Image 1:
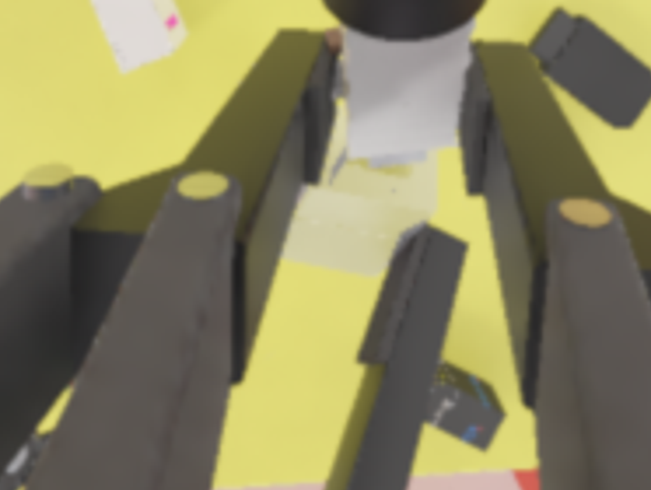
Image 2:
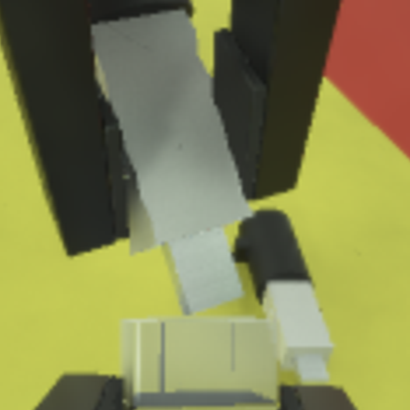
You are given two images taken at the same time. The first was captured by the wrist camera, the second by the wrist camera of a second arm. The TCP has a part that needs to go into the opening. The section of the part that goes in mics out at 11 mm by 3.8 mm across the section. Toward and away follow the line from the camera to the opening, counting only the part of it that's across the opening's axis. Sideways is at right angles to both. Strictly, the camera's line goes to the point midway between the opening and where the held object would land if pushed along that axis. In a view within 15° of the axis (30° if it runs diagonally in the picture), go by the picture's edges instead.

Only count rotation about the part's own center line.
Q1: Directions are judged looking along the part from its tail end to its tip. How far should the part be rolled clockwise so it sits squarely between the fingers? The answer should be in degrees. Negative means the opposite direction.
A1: 11
